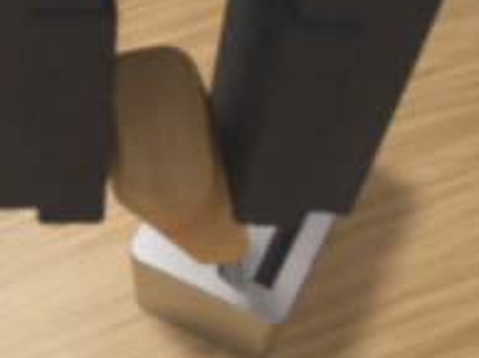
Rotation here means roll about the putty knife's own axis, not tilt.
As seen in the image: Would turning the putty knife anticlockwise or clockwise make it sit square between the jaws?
clockwise
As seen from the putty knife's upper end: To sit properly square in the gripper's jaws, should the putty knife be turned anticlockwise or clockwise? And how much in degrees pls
clockwise, 5°
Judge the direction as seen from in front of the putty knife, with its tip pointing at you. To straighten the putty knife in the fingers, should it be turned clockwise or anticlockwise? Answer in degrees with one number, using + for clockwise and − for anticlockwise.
-5
